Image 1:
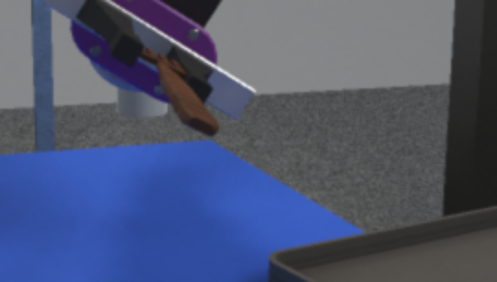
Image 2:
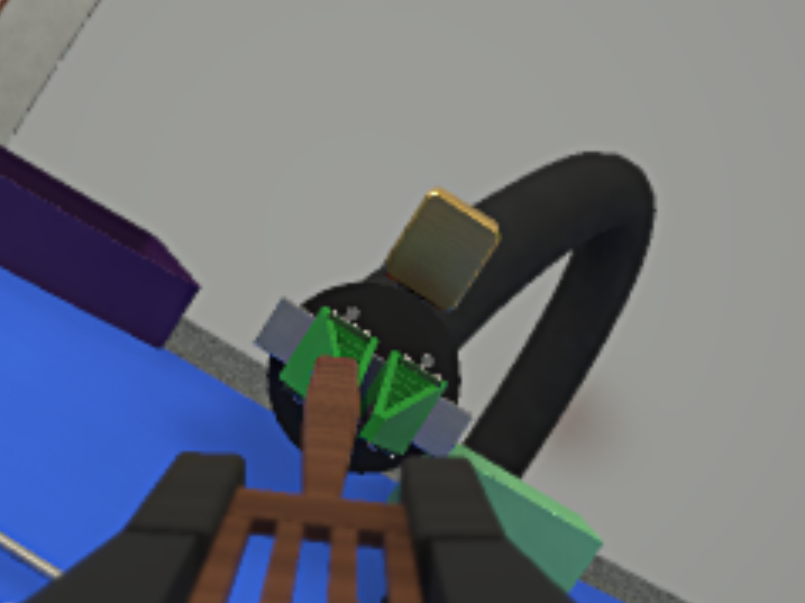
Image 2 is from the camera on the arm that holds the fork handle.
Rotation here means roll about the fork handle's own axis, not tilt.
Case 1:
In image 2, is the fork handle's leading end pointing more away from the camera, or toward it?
away
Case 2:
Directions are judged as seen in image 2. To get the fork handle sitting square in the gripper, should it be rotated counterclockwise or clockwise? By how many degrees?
counterclockwise, 5°
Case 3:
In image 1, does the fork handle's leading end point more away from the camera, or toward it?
toward
